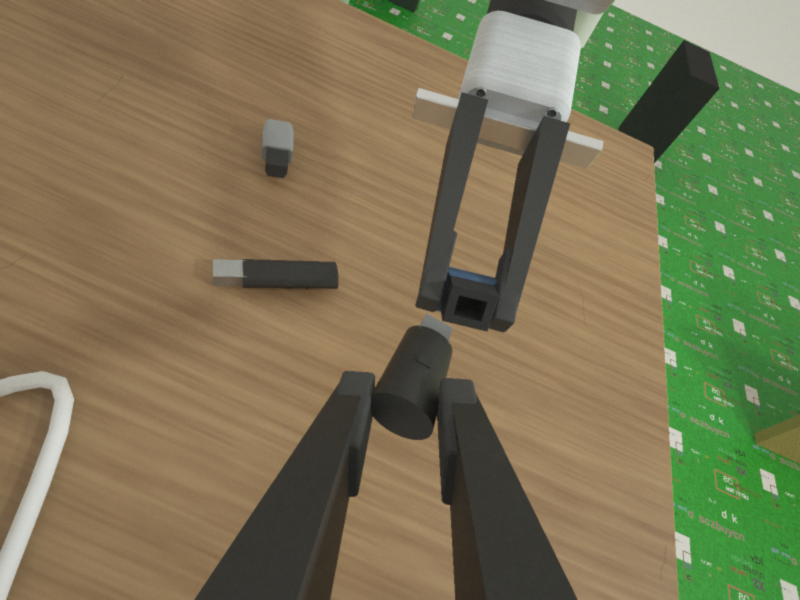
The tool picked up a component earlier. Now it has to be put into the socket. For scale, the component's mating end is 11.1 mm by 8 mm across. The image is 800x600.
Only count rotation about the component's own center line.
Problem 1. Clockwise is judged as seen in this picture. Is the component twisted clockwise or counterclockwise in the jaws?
clockwise
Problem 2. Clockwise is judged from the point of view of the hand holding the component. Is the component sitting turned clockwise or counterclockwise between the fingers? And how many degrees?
23.9° clockwise
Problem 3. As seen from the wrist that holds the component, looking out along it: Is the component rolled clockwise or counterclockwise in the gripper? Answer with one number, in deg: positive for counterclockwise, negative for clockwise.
-23.9
